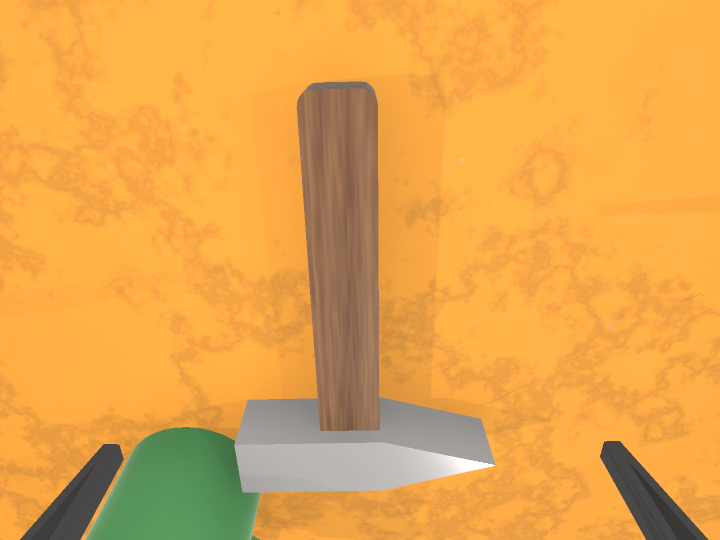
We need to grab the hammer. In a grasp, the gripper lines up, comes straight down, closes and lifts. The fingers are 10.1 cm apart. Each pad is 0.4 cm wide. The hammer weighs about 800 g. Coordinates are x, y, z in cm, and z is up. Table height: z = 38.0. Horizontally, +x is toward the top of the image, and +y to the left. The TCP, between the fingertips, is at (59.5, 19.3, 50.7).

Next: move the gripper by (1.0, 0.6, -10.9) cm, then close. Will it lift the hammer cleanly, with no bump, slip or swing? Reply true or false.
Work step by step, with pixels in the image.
Open fingertips: (216, 222) and (472, 221)
Their height above the table: 1.8 cm
Way in: clear.
The fingers overlap it by 0.5 cm from their tips.
Width at the pads: 2.7 cm
Once gripped, the pads press on it head-on.
Weight: about 800 g
Center of mass: (342, 432), 11.2 cm horizontally from the middle of where it's gripped
That's more twist than the pads can resist.
Answer: false
